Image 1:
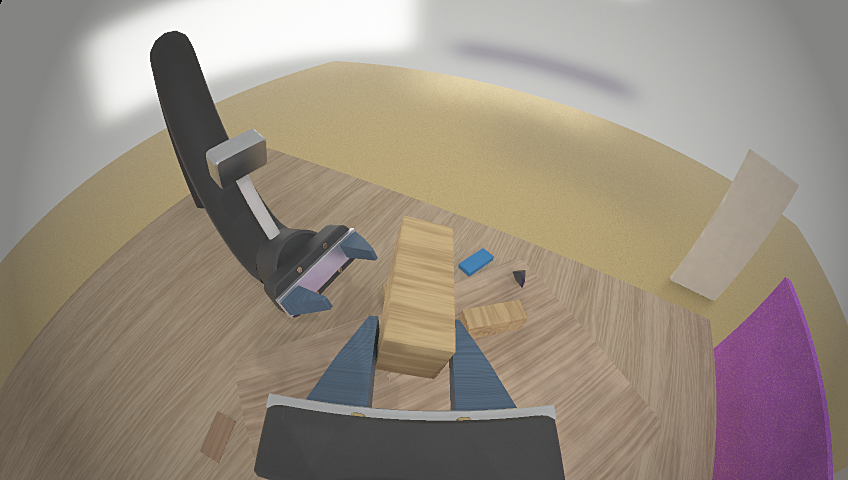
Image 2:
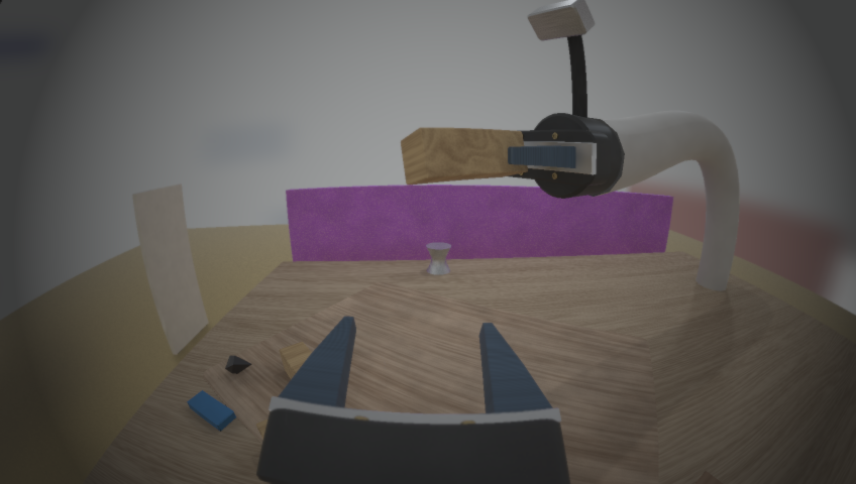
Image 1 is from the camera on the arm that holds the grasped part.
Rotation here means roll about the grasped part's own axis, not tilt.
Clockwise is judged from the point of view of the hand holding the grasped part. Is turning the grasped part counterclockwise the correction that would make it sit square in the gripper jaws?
yes
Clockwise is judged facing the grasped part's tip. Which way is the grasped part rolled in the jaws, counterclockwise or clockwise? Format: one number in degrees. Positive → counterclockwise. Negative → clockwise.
13
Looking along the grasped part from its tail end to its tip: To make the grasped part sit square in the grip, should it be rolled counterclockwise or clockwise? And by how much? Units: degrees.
counterclockwise, 13 degrees
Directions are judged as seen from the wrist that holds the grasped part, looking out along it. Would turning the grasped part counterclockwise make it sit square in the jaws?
yes
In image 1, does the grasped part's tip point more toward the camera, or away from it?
away
